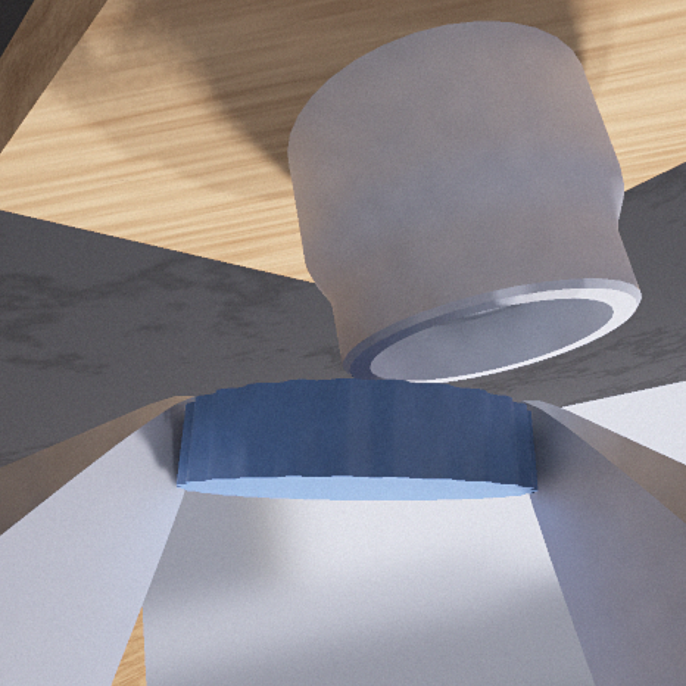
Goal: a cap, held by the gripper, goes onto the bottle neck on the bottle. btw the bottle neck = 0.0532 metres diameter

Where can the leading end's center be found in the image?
[358, 418]

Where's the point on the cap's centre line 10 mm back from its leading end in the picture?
[357, 477]

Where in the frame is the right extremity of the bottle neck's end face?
[630, 315]

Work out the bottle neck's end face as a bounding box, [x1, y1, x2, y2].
[350, 288, 636, 385]

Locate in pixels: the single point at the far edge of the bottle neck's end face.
[482, 375]

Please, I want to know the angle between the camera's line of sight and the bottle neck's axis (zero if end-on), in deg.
76°

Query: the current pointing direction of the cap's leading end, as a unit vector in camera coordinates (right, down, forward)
[0.01, -0.94, 0.35]

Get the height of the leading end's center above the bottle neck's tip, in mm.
8.4 mm

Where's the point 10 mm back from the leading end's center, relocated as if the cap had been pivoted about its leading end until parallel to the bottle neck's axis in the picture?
[368, 476]

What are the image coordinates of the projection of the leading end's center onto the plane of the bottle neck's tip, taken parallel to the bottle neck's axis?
[350, 373]

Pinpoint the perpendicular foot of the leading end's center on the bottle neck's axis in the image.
[500, 390]

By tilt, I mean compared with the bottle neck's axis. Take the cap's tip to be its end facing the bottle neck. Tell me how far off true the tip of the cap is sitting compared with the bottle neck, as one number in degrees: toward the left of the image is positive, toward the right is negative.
-11°

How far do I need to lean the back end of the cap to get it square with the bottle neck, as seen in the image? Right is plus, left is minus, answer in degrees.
11°

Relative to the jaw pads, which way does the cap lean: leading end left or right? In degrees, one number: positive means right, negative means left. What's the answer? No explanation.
0

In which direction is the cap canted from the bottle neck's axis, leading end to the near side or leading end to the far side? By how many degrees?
far side, 2°
